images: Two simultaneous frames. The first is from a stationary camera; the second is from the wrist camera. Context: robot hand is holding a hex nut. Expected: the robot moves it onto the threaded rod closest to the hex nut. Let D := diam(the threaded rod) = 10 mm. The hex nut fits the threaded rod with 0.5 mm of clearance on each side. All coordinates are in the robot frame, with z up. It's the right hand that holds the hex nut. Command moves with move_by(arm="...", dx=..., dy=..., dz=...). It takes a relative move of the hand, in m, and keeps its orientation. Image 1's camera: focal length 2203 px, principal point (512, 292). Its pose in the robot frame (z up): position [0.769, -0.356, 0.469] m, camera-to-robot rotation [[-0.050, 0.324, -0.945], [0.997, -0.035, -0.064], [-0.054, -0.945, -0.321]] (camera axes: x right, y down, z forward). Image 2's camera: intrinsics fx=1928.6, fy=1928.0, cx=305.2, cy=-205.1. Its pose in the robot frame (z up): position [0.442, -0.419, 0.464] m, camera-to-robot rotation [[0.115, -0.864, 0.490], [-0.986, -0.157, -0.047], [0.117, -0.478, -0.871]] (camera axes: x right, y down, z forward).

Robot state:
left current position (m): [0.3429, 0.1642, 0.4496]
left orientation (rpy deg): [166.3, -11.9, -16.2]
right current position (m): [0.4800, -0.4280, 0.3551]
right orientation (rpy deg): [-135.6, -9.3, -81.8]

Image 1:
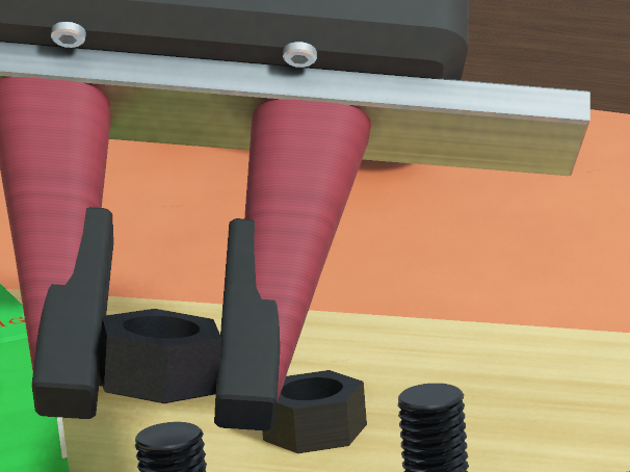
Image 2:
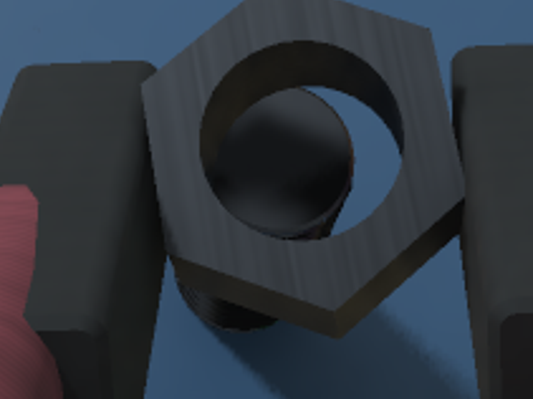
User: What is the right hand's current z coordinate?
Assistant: 0.3551 m

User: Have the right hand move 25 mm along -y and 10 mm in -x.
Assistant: move_by(arm="right", dx=-0.0100, dy=-0.0250, dz=0.0000)
